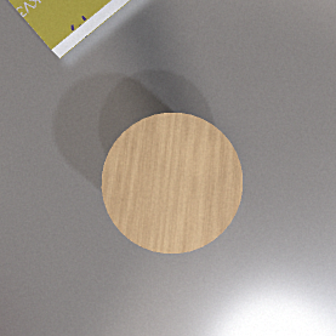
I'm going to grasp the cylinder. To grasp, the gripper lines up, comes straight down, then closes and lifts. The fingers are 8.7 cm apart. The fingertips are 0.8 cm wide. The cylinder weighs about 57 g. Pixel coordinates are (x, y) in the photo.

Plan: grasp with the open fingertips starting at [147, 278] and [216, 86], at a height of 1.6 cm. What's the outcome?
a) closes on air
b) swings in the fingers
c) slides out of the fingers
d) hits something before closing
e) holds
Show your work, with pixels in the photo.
Way in: clear.
The fingers overlap it by 3.4 cm from their tips.
Width at the pads: 4.8 cm
Once gripped, the pads press on it head-on.
Weight: about 57 g
Center of mass: [178, 185], 0.0 cm horizontally from the middle of where it's gripped
The pads can hold that.
Answer: e
